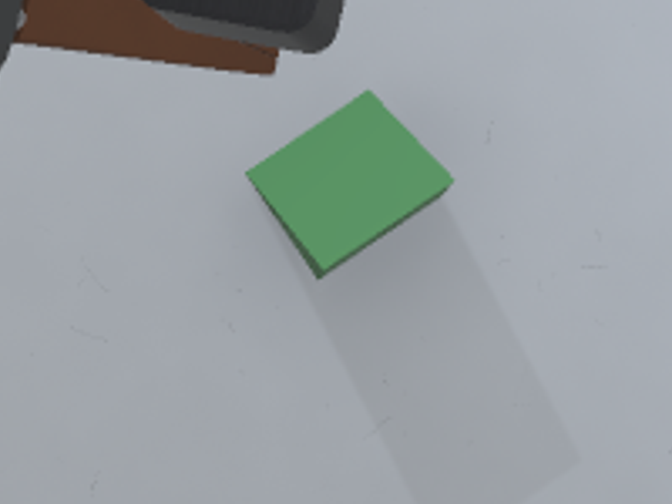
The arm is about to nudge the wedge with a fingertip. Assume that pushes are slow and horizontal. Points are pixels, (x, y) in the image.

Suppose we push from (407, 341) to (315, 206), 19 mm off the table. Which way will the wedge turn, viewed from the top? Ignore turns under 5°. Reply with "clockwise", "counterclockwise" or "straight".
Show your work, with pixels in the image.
In the image, it goes mostly up.
The center of mass is at (356, 195).
The push's line passes left of the center of mass.
Pushing up, left of the center of mass, turns it clockwise.
Answer: clockwise
